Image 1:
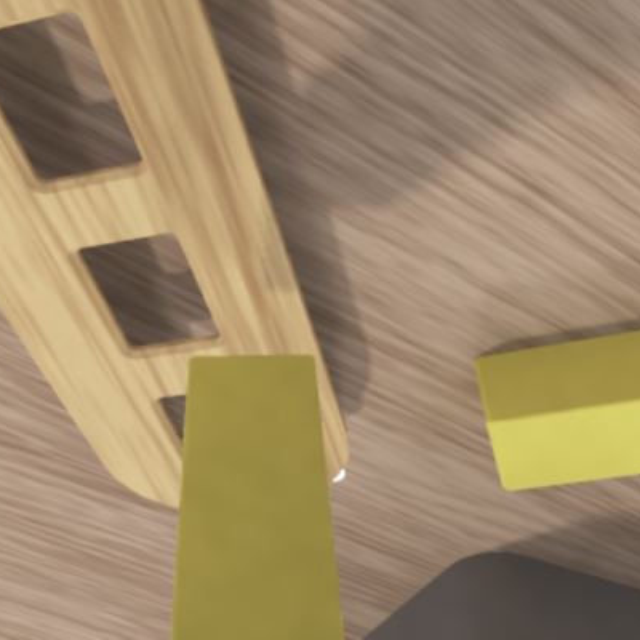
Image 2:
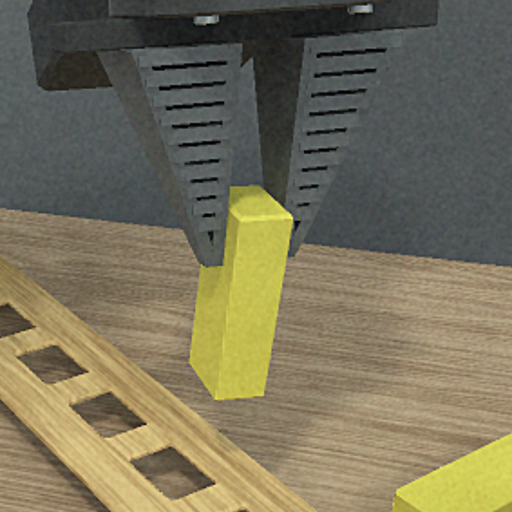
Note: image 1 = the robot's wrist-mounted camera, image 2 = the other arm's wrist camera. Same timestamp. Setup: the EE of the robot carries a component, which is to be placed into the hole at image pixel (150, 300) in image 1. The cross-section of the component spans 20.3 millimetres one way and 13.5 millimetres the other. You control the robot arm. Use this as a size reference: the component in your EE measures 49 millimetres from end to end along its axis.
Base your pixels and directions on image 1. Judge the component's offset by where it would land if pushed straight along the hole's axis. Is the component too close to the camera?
Yes.

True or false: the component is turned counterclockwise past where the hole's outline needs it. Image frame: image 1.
False

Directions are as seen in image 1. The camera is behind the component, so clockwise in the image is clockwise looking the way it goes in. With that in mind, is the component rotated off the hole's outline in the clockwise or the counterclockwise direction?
It's rotated off in the clockwise direction.
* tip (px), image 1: (251, 410)
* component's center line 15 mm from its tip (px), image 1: (254, 536)
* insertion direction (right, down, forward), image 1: [0.04, -0.60, 0.80]
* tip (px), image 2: (225, 380)
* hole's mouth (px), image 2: (171, 468)
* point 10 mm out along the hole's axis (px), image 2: (172, 437)
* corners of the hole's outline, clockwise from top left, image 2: (127, 457), (171, 440), (218, 480), (171, 499)
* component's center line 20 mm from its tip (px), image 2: (235, 311)
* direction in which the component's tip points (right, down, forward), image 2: [-0.05, 0.82, 0.57]
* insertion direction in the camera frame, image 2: [0.02, 0.80, 0.60]
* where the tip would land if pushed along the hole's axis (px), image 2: (220, 448)
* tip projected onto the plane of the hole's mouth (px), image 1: (261, 278)
